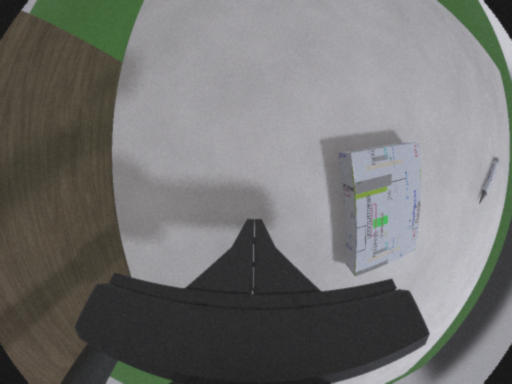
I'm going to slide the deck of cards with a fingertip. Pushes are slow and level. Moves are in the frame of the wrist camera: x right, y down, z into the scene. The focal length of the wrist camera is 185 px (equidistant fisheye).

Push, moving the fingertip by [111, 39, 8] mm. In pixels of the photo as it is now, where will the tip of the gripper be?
[389, 262]

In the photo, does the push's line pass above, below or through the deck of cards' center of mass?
Below it

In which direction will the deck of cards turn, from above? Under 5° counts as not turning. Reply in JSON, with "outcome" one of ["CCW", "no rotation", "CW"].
{"outcome": "CCW"}

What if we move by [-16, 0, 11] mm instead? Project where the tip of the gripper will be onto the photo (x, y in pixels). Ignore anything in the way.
[229, 220]

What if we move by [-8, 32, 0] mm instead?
[242, 273]
